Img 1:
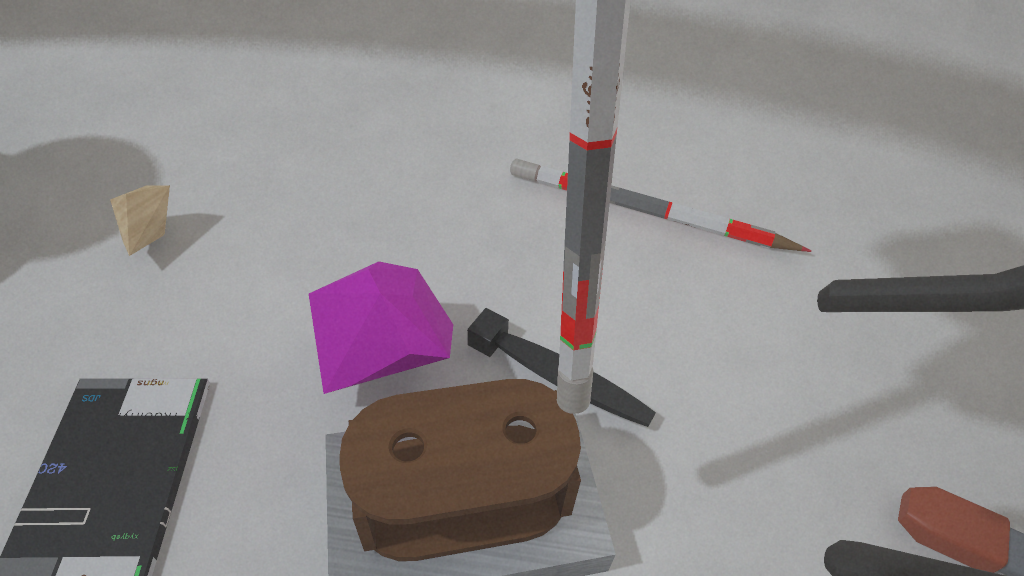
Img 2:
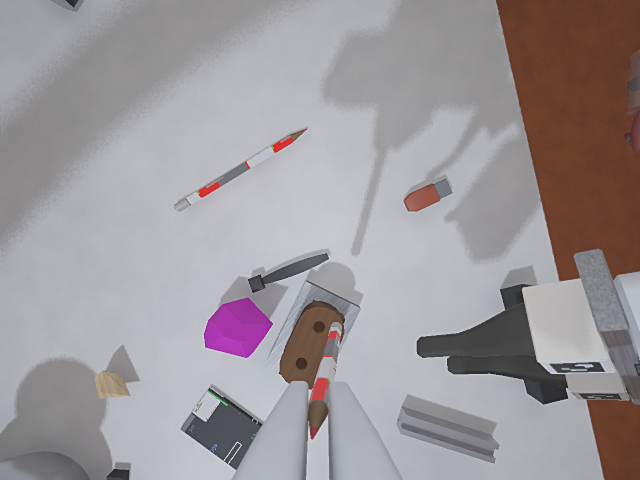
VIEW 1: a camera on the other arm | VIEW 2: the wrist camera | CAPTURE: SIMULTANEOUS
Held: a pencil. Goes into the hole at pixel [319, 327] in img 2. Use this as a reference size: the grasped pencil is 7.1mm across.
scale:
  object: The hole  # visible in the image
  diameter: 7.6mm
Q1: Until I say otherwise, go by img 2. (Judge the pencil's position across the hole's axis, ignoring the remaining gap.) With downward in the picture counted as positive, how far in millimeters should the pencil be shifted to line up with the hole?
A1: +4.7 mm

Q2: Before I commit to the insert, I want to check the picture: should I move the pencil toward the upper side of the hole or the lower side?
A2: Move it toward the lower side in the picture.

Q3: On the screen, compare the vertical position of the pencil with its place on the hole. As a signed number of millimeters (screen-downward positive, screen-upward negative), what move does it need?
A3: +4.7 mm

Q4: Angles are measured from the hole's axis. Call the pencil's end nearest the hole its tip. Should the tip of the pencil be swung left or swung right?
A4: It should be swung left.

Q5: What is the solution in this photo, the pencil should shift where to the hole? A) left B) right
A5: A

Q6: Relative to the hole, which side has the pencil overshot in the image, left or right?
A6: Right

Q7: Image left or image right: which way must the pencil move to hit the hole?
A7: Image left
